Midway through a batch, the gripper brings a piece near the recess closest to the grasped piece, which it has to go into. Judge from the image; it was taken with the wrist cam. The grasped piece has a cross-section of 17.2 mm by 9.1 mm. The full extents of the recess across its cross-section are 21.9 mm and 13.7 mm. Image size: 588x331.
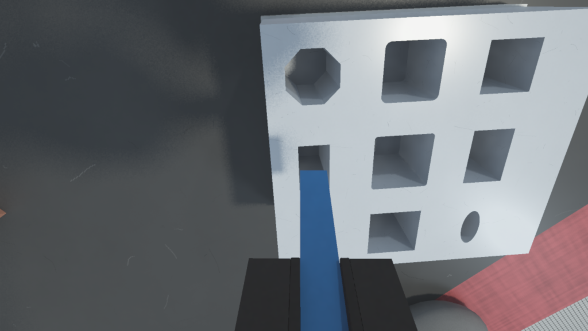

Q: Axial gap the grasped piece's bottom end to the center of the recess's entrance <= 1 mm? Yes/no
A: no

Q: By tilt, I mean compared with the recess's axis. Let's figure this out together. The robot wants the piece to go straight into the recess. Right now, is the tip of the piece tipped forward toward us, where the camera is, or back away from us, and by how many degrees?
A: Forward toward us, 4 degrees.
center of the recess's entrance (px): [314, 168]
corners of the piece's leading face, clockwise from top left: [300, 170], [326, 170], [324, 210], [299, 209]

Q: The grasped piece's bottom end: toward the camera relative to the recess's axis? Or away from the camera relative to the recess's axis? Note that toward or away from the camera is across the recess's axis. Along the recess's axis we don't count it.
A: toward

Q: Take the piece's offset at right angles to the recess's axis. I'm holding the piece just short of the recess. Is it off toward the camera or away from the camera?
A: It's off toward the camera.

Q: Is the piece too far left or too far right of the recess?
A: left
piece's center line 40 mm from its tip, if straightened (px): [331, 276]
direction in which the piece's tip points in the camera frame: [0.01, -0.52, 0.85]
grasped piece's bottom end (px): [312, 190]
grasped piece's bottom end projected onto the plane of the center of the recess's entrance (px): [305, 156]

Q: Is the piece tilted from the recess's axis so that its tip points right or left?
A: right

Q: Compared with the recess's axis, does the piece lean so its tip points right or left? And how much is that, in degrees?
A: right, 5°
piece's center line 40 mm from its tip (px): [318, 286]
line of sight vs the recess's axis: 28°
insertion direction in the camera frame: [-0.06, -0.45, 0.89]
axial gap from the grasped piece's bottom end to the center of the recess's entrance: 29 mm
